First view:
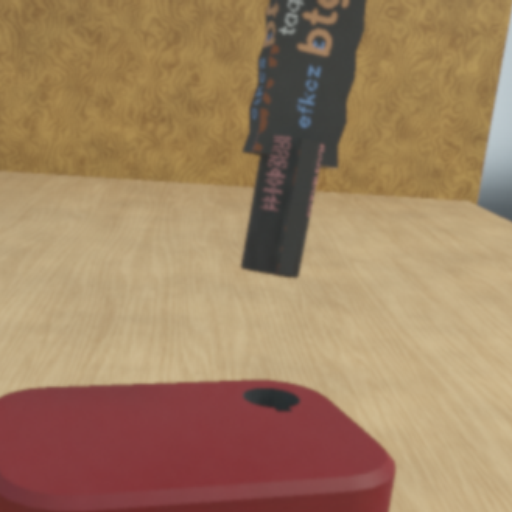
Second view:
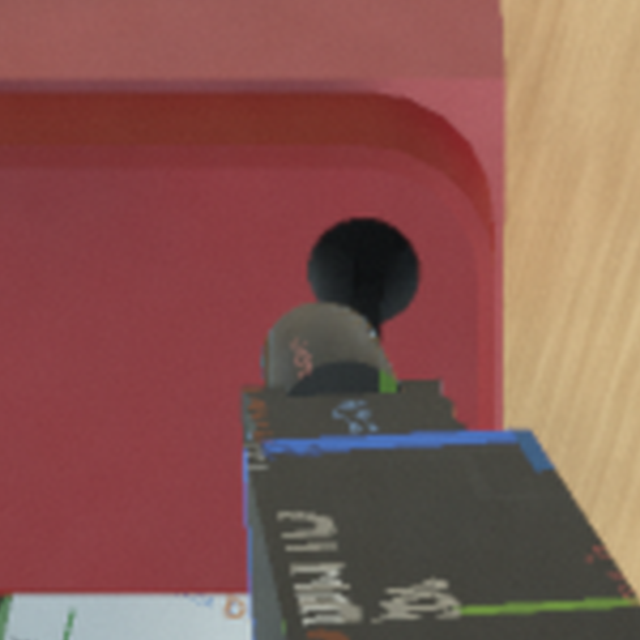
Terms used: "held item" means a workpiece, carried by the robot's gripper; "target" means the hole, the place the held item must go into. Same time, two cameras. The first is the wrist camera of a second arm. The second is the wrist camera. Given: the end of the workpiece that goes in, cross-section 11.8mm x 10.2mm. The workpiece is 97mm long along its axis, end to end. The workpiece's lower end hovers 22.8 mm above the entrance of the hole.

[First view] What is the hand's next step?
Swing the workpiece's rear end 5° left and 10° to the near side, pivoting on its tip. Move the workpiece 3 mm right and 1 mm to the far side. Then slide it straight in.
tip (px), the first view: (269, 273)
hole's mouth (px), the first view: (271, 397)
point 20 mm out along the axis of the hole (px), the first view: (282, 289)
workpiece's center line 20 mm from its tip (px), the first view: (291, 153)
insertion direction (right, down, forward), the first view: [-0.06, 0.93, 0.36]
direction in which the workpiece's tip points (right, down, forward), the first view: [-0.16, 0.97, 0.20]
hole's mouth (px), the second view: (363, 272)
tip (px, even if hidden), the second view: (321, 360)
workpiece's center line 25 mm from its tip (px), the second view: (349, 436)
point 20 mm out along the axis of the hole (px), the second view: (355, 349)
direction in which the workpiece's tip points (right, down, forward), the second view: [-0.14, -0.38, 0.91]
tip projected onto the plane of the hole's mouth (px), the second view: (334, 271)
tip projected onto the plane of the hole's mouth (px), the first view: (257, 398)
